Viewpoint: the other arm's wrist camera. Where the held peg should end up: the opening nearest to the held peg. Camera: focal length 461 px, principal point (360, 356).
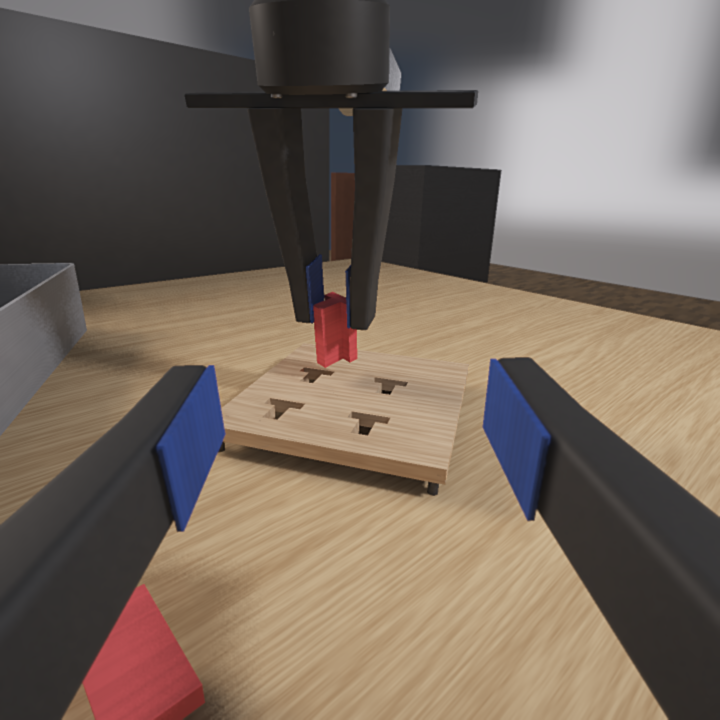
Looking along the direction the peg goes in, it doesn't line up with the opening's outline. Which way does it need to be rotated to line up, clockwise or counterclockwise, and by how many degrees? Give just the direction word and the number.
counterclockwise 30

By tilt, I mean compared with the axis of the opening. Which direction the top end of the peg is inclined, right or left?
It is inclined to the left.

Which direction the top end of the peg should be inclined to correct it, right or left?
It should be inclined to the right.

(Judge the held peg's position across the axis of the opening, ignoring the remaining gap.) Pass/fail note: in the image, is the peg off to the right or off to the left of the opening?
Off to the right

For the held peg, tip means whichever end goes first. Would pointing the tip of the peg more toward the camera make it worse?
No

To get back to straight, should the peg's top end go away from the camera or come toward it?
Away
